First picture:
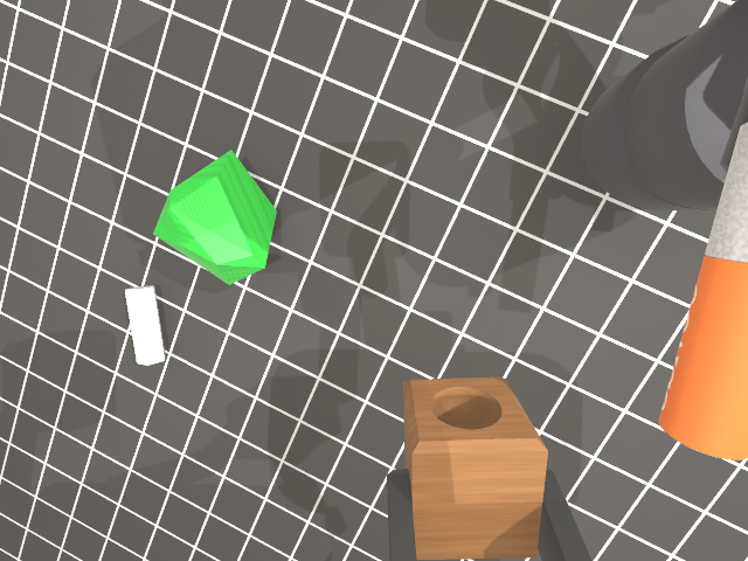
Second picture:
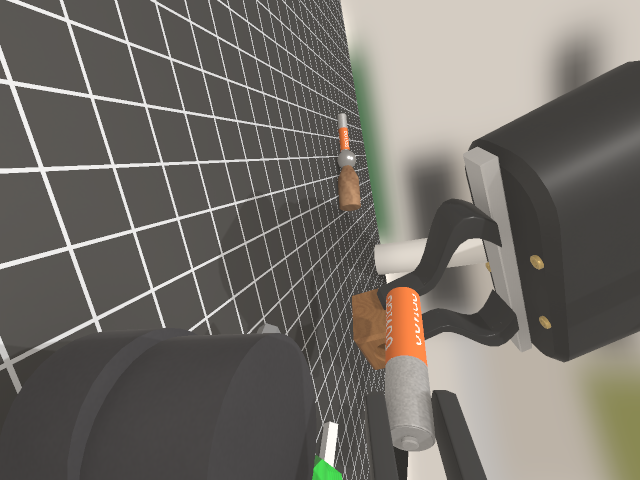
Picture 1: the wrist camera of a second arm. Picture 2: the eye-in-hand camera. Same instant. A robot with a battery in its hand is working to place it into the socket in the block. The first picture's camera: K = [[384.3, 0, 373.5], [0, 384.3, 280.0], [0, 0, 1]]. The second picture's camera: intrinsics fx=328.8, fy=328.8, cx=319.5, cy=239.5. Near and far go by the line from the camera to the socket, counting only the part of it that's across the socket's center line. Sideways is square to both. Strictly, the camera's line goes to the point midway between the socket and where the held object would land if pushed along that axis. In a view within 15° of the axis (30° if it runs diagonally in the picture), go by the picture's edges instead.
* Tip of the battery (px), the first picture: (700, 438)
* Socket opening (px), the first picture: (465, 406)
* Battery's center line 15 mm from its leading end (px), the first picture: (730, 342)
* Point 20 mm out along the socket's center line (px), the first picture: (468, 306)
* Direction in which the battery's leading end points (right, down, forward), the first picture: [-0.09, 0.97, 0.21]
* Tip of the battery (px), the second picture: (402, 298)
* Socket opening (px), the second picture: (390, 352)
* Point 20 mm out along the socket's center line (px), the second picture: (398, 403)
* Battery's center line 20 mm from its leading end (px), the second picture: (405, 348)
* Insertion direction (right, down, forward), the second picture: [0.05, -0.61, 0.79]
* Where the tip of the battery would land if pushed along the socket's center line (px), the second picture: (401, 290)
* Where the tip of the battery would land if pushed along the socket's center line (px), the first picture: (696, 457)
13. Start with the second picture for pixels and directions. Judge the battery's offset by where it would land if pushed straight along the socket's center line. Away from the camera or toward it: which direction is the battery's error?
Toward the camera.
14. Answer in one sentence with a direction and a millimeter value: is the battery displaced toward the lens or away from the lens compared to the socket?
It is displaced 33.8 mm toward the lens.
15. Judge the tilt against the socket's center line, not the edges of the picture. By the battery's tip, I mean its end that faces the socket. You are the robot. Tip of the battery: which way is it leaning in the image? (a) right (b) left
a
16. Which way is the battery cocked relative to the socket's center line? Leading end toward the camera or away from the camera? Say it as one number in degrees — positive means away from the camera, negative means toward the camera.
6
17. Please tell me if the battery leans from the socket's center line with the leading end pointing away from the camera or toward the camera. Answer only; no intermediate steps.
Away
